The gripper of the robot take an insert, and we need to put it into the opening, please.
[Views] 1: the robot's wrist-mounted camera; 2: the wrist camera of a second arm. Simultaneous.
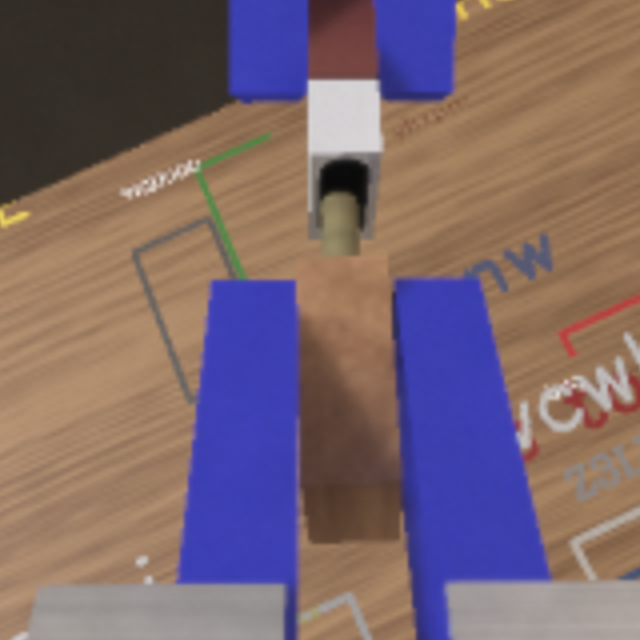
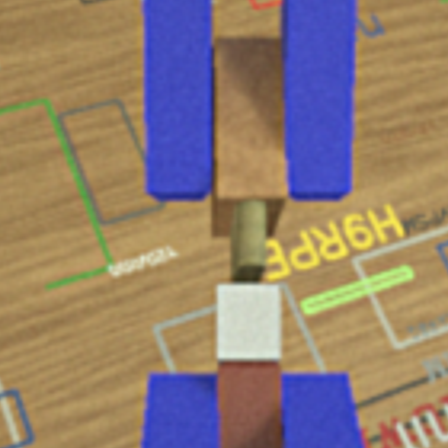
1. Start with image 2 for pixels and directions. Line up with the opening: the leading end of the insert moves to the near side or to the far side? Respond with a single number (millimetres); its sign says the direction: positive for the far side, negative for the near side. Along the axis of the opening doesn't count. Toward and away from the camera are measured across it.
-0.3
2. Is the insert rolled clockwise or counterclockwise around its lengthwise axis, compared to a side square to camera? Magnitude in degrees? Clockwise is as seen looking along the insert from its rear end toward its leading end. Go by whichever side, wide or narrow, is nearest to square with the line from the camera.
counterclockwise, 5°
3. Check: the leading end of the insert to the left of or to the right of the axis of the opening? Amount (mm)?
right, 0.4 mm
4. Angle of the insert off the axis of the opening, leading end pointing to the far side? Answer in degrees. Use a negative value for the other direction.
2
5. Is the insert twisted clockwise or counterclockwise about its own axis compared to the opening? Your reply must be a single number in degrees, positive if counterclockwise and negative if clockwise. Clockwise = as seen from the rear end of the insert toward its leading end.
3
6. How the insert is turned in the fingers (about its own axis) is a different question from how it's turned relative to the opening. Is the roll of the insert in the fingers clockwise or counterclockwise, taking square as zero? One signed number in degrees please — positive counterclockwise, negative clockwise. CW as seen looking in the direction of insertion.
3
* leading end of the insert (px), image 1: [340, 229]
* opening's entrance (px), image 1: [343, 199]
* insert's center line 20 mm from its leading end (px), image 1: [346, 378]
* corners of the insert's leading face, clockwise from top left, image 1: [321, 194], [356, 193], [358, 261], [325, 262]
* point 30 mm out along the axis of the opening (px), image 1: [349, 427]
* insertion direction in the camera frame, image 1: [-0.01, -0.85, 0.53]
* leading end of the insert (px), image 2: [248, 278]
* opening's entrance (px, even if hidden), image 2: [246, 304]
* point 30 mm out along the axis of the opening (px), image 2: [244, 125]
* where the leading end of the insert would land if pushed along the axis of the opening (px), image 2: [248, 304]
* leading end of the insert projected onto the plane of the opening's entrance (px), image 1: [339, 200]
